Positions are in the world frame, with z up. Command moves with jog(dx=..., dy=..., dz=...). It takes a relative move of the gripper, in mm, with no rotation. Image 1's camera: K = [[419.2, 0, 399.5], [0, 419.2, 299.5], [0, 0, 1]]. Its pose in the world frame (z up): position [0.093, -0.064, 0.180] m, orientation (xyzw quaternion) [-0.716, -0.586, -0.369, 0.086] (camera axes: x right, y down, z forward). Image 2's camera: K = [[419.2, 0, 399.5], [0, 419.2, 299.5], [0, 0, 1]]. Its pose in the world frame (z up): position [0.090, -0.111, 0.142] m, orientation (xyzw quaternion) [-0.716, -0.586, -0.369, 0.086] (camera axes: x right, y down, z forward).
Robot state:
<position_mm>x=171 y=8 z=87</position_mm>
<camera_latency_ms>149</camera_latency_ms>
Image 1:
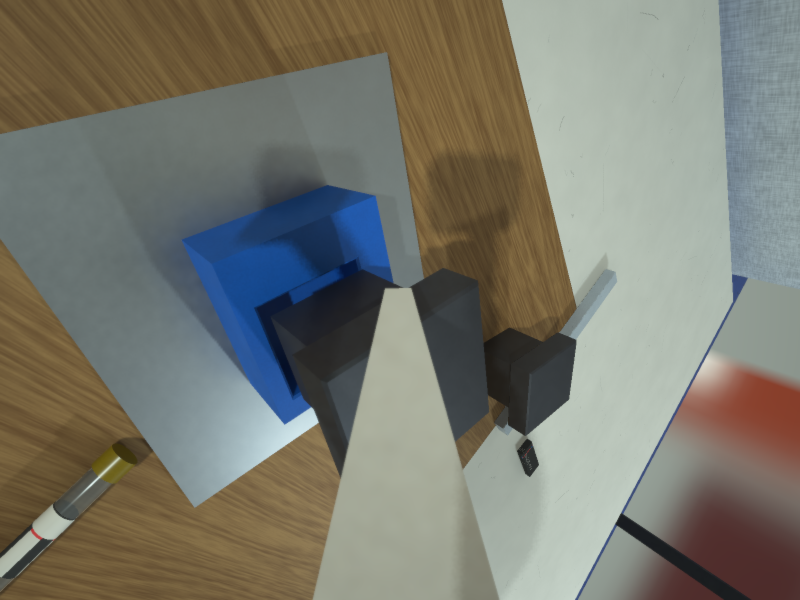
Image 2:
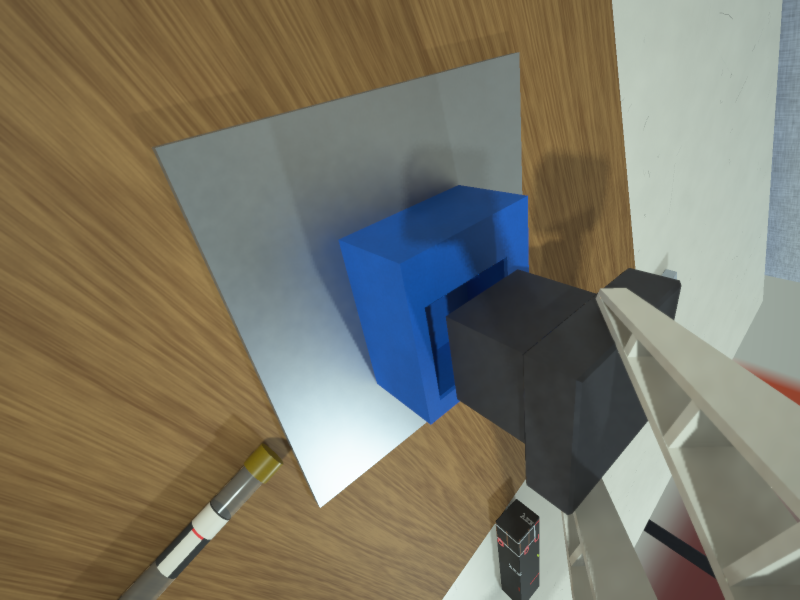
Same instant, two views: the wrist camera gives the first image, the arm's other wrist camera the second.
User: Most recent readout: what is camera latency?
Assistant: 149 ms

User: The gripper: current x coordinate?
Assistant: 171

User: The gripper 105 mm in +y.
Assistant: jog(dx=0, dy=105, dz=0)

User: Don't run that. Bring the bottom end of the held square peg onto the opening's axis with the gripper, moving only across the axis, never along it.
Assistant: jog(dx=1, dy=1, dz=0)
